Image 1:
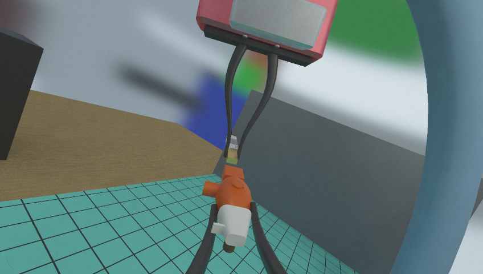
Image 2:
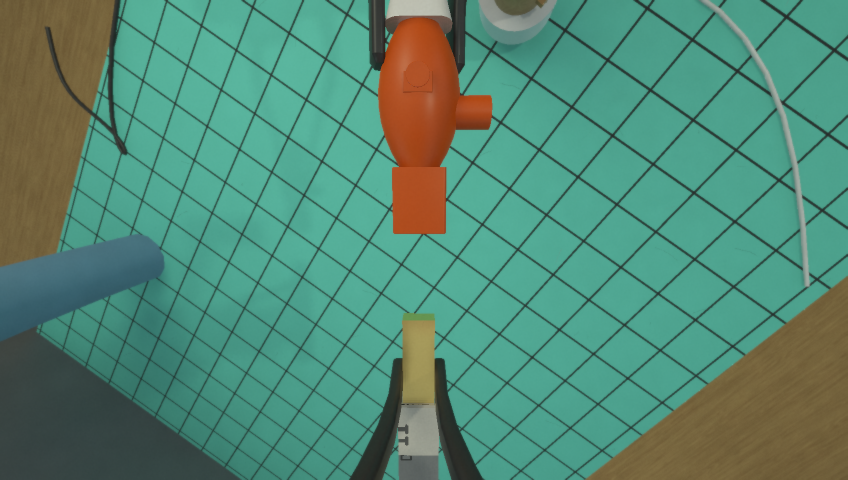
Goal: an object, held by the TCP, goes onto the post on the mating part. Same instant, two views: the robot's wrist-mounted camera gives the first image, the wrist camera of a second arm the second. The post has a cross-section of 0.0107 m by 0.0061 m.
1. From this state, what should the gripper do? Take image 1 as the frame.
It's lined up and straight, so guide it straight on.
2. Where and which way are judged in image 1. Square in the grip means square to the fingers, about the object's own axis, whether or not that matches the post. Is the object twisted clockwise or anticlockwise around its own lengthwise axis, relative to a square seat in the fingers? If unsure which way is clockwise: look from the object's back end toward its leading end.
Clockwise
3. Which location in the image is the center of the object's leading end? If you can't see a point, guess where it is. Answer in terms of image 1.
(232, 172)
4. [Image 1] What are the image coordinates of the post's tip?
(232, 160)
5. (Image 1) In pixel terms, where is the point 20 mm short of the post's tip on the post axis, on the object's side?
(232, 168)
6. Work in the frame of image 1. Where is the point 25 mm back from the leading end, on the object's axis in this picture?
(232, 186)
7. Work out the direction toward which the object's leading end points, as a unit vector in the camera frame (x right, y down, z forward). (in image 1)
[-0.07, -0.23, 0.97]
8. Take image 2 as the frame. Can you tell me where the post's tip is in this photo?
(418, 316)
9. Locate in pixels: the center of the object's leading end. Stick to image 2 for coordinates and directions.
(419, 231)
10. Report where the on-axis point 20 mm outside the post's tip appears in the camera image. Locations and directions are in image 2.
(418, 258)
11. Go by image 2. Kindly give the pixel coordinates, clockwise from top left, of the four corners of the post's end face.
(403, 313), (434, 313), (434, 320), (402, 320)
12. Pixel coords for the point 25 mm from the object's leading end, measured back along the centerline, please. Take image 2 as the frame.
(419, 150)
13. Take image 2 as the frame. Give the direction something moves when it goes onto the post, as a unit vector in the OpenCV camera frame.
[0.00, 0.98, 0.18]
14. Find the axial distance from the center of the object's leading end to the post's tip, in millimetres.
28.9
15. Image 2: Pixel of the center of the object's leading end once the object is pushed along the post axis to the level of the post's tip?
(419, 316)
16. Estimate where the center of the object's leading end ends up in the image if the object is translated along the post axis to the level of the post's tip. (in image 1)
(231, 160)
